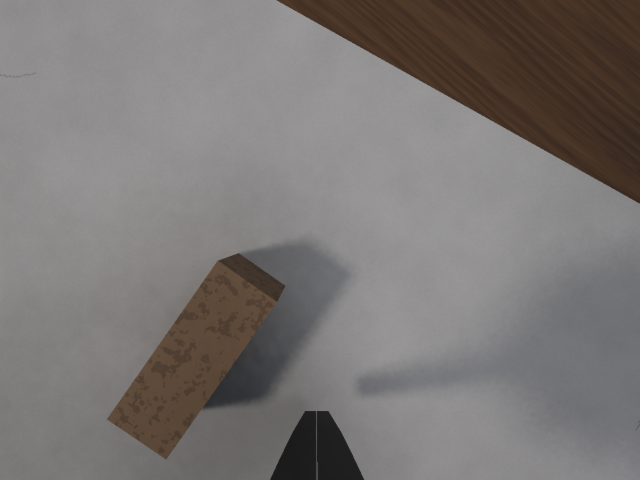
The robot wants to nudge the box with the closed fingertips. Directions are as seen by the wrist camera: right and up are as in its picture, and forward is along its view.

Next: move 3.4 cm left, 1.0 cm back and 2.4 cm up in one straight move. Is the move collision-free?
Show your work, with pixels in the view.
Path of the gripper's tip: (316, 420) to (219, 362)
Height above the table: 2.6 cm to 3.5 cm
After 3.3 cm, a finger hits the box at (226, 372).
Answer: No
